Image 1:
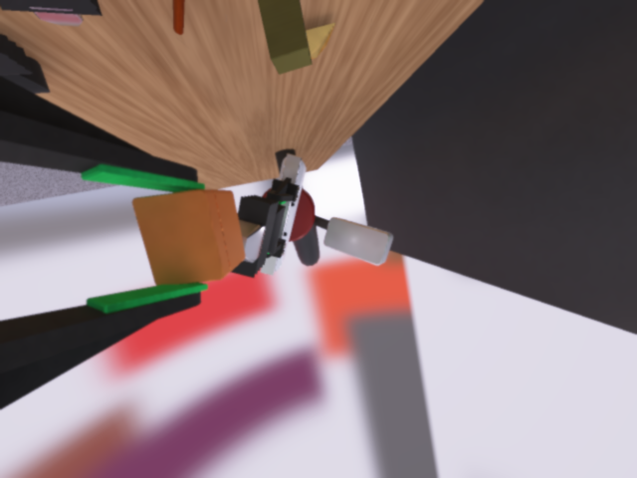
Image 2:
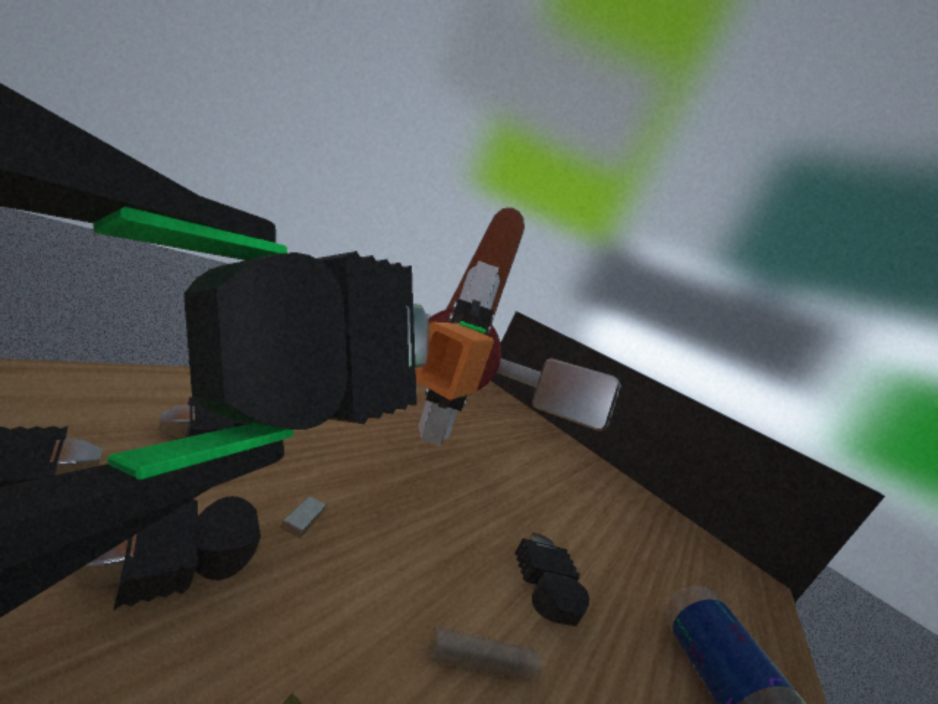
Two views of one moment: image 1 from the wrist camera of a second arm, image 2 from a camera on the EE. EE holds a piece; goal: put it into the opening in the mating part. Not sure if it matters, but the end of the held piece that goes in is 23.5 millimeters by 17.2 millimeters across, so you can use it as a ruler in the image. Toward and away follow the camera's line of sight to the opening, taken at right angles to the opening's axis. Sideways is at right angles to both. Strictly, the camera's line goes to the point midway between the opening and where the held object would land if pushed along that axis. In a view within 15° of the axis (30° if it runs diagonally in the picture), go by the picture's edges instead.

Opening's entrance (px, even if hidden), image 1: [211, 229]
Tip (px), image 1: [237, 245]
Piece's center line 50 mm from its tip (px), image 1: [262, 229]
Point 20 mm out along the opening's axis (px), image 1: [229, 222]
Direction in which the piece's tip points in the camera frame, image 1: [-0.03, 0.22, -0.97]
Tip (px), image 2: [421, 335]
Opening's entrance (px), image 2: [441, 360]
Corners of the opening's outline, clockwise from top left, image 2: [434, 329], [464, 343], [448, 391], [419, 376]
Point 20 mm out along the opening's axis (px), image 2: [415, 363]
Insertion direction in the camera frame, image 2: [0.48, -0.04, 0.88]
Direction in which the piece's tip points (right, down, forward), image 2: [0.46, -0.07, 0.89]
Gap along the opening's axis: 22.7 mm
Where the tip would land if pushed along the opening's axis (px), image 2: [450, 335]
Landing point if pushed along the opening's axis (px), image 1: [219, 257]

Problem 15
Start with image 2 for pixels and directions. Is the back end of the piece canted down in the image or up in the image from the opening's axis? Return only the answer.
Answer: Down

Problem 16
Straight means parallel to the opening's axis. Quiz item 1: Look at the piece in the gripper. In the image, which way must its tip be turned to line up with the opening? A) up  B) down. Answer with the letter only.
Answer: B

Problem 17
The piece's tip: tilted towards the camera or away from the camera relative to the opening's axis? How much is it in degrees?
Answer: Away, 1°

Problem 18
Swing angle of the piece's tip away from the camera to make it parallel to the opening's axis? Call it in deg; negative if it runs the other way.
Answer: -1

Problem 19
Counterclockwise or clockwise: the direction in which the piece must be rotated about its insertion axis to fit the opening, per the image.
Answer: clockwise

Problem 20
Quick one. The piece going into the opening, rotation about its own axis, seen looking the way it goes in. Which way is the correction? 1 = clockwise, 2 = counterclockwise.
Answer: 1

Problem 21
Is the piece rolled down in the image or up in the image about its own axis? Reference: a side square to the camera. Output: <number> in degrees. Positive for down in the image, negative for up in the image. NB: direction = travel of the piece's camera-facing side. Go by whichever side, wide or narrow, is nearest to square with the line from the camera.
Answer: 1

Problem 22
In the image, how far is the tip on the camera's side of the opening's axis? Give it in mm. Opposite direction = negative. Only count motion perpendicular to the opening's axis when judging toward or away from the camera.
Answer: 6.3

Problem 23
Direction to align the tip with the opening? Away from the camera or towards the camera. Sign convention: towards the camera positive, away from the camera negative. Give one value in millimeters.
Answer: -6.3

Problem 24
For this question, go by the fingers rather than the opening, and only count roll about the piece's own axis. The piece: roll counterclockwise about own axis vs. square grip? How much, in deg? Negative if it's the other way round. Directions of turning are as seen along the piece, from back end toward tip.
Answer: 0

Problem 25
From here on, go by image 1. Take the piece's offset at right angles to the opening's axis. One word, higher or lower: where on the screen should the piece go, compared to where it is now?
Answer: higher

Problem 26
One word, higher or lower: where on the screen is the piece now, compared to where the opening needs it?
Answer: lower

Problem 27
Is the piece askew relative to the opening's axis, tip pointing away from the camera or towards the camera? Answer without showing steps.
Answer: Away
